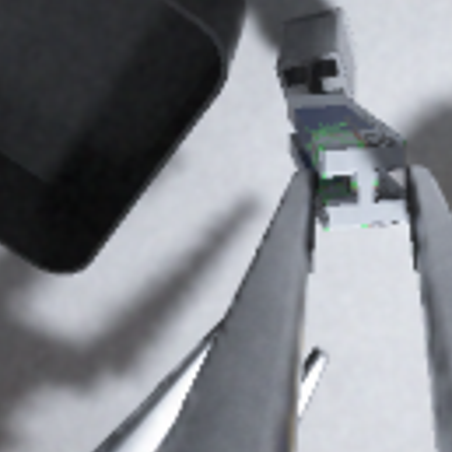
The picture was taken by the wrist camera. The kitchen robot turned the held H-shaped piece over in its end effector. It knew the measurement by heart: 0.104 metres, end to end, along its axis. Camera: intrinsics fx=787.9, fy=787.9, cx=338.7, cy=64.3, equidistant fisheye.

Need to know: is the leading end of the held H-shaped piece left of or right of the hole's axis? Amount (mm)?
1.3 mm right
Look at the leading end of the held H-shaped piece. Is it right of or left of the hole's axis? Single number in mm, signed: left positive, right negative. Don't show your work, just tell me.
-1.3
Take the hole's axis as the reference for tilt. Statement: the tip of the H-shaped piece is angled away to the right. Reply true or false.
false
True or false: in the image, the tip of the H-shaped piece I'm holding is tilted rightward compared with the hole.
False
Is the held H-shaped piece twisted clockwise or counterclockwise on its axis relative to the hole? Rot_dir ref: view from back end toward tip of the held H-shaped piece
Clockwise
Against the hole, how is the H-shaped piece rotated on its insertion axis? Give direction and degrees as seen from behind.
Clockwise 13°
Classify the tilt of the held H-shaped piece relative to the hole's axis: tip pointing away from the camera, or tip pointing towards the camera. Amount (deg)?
20° away
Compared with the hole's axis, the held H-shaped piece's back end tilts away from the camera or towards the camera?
Towards
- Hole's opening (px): (315, 87)
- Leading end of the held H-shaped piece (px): (315, 122)
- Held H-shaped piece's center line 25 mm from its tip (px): (324, 133)
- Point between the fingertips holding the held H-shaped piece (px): (361, 176)
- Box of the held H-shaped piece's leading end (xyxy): [289, 96, 341, 148]
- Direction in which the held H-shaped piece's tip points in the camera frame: [-0.14, -0.07, 0.99]
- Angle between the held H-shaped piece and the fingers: 21°
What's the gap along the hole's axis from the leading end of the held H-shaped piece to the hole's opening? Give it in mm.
Unclear from this far: about 13 to 45 mm. A closer look would settle it.
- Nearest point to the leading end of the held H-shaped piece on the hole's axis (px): (313, 113)
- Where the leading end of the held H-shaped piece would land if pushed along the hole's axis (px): (318, 96)
